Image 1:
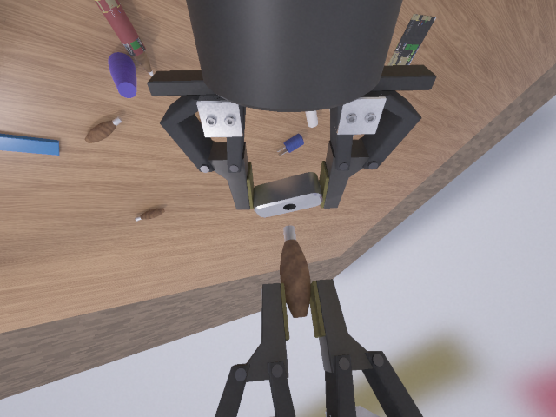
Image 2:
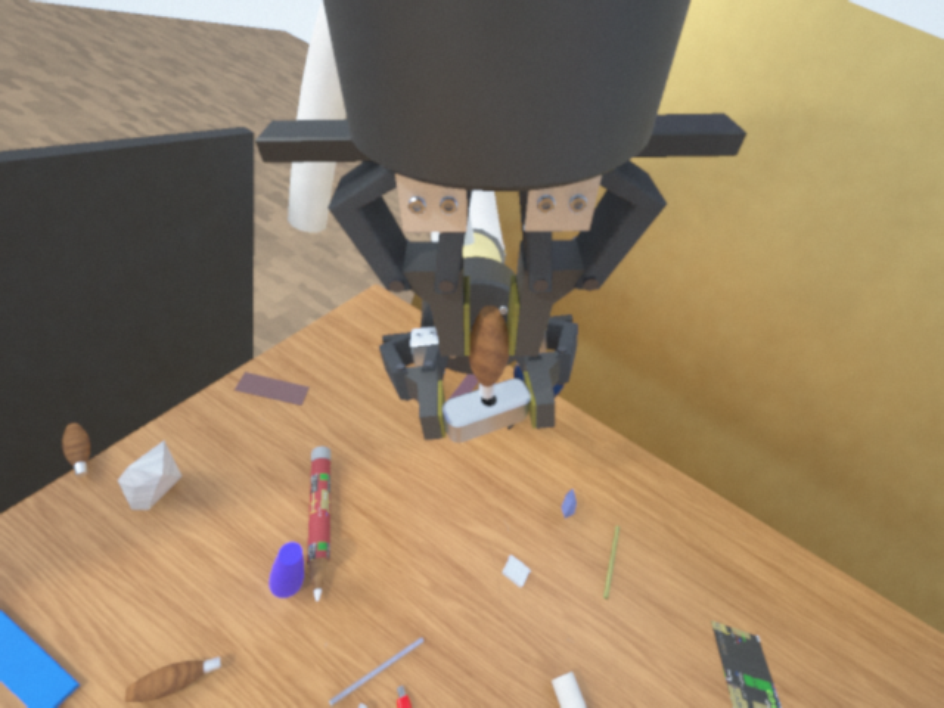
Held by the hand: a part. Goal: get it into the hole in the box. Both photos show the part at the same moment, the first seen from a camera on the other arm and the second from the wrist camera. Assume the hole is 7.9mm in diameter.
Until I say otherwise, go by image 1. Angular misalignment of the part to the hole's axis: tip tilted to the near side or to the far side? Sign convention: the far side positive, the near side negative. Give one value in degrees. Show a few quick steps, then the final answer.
If it were straight, the part would be seen about 67° from end-on
It's seen about 67° from end-on
Its back end leans 67 - 67 = 0°
Final answer: 0
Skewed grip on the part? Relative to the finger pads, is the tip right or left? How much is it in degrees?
0°
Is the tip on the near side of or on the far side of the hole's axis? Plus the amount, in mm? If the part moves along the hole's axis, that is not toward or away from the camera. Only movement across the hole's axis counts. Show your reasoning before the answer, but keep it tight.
Image 1: tip at (288, 227), hole at (289, 207)
Image 2: tip at (486, 392), hole at (488, 399)
Let g be the gap along the axis, d the offset away from image 1's camera, and s the offset to the right in image 1
s ≈ -2.0 mm
In image 1 it looks 12.2 mm out along the axis: 0.88 g + 0.47 d = 12.2
In image 2 it looks 3.1 mm out along the axis: 0.56 g - 0.8 d + 0.2 s = 3.1
Solving: g = 11.8 mm, d = 3.9 mm
Final answer: Far side, 3.9 mm
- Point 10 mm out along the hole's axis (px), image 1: (291, 221)
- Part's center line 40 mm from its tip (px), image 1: (297, 298)
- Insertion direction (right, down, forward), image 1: [-0.08, -0.87, 0.49]
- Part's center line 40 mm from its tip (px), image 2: (489, 329)
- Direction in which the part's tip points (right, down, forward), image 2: [0.02, 0.66, 0.75]
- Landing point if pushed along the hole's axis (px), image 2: (486, 407)
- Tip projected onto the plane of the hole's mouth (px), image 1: (286, 210)
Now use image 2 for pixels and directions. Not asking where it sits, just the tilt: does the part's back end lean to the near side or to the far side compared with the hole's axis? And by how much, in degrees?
0°
